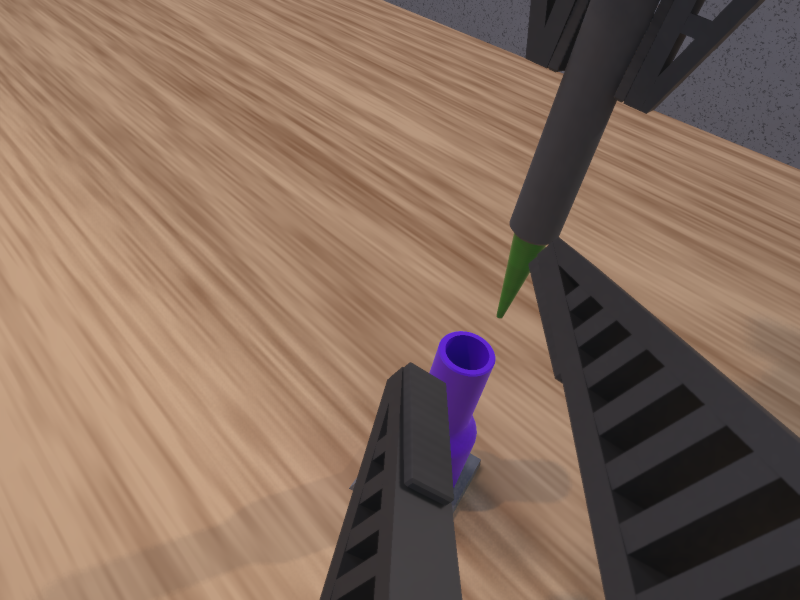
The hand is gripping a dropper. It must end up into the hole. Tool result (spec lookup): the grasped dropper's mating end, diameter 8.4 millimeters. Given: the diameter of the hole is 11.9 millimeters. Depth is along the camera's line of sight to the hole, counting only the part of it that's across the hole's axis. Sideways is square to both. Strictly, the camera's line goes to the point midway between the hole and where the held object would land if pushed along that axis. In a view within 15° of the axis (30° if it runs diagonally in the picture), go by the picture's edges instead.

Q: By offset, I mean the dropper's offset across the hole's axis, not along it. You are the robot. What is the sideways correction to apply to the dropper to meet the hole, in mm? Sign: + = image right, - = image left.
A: -4.2 mm
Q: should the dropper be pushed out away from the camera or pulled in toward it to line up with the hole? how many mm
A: pulled in toward the camera, 3.6 mm
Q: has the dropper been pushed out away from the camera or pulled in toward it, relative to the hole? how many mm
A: pushed out away from the camera, 3.6 mm
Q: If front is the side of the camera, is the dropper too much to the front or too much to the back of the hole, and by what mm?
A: Too much to the back, 3.6 mm.
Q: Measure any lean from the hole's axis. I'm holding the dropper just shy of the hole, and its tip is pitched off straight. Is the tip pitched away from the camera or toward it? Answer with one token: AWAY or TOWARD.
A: TOWARD
